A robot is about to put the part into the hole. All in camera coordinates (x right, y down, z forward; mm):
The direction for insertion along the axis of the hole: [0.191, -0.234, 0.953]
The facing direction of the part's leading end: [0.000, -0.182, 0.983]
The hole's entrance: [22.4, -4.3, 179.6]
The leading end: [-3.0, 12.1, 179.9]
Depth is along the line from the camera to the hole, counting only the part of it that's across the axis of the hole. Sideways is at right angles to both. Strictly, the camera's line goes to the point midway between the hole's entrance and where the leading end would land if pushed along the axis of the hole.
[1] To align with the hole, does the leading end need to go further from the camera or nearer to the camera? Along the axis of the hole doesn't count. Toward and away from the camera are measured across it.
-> Nearer
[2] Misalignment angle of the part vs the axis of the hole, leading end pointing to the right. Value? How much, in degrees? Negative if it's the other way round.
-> -8
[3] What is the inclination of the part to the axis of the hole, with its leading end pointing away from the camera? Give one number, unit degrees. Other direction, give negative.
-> 8
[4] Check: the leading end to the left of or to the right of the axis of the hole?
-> Left
